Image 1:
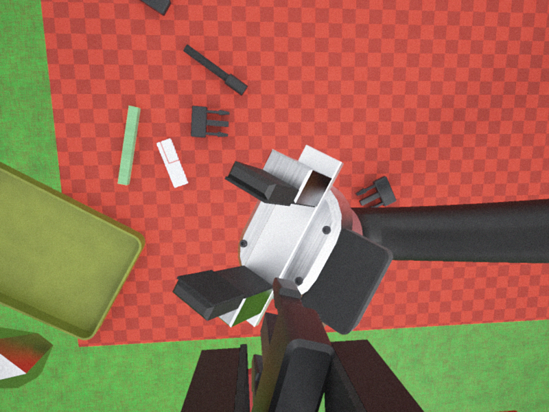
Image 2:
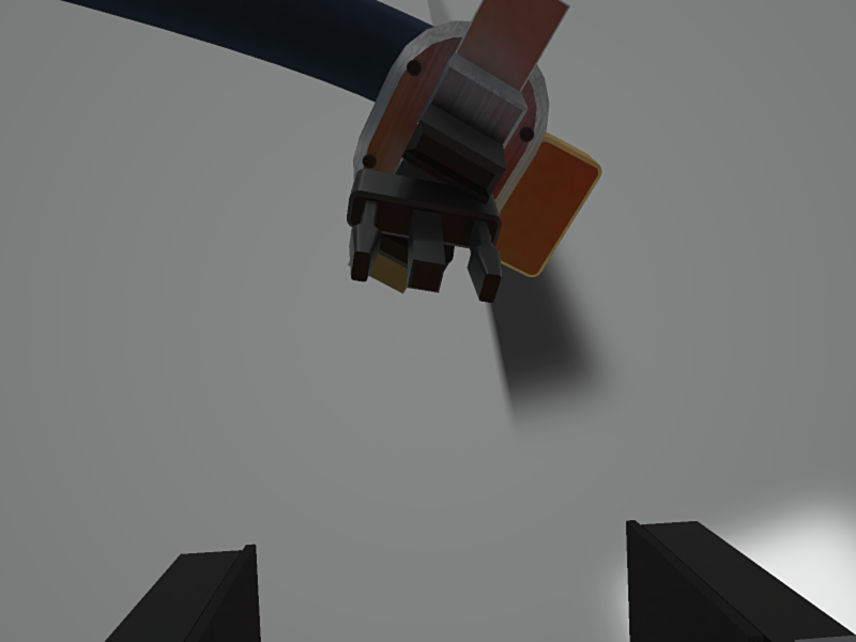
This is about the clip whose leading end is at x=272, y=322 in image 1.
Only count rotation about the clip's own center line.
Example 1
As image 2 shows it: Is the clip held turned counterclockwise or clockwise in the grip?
Counterclockwise
